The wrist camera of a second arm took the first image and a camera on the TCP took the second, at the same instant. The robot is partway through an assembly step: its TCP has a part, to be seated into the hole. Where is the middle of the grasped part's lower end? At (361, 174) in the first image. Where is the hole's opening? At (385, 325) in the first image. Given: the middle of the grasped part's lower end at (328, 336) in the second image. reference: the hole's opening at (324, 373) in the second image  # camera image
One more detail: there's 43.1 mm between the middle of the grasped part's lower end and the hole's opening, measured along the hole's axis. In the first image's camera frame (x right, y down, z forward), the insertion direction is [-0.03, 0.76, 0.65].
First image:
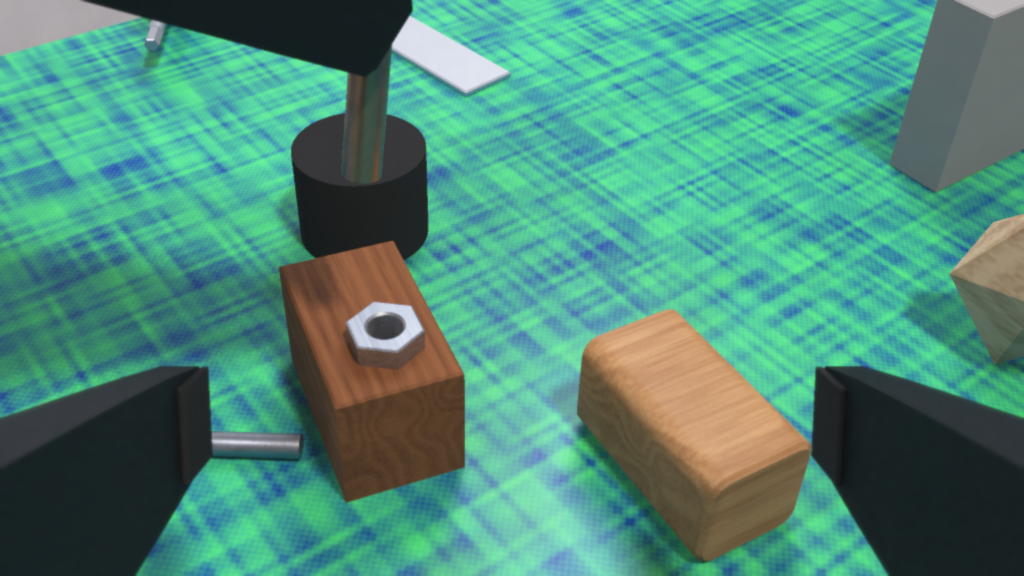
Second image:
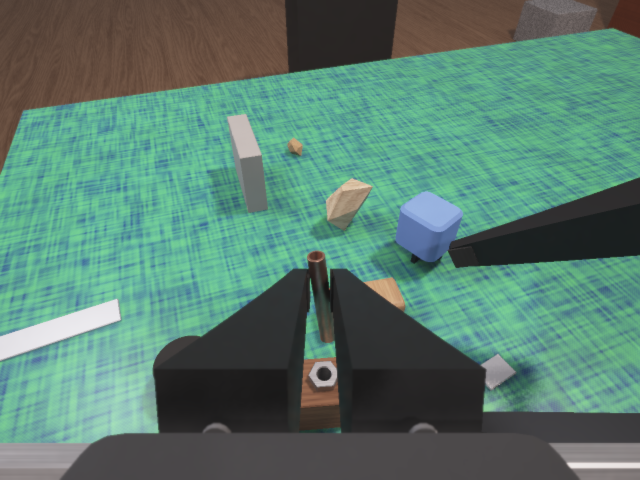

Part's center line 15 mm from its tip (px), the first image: (366, 104)
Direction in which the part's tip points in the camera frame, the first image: [-0.14, 0.84, 0.52]
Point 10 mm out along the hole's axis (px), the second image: (324, 364)
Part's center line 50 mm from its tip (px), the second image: (316, 258)
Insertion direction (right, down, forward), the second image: [0.00, 0.72, 0.70]
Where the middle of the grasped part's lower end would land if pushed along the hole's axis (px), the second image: (326, 378)
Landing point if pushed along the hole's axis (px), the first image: (373, 332)
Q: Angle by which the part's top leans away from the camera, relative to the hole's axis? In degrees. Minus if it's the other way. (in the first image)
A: 8
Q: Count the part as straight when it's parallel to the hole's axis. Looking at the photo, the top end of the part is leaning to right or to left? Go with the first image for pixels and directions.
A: right
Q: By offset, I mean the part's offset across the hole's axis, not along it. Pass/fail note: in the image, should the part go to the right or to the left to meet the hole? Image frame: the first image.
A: To the right
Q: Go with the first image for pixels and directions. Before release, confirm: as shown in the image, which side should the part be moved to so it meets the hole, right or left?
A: Right
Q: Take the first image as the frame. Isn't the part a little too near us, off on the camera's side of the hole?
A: Yes
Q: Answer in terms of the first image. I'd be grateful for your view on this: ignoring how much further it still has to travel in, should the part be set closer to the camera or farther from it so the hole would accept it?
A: farther
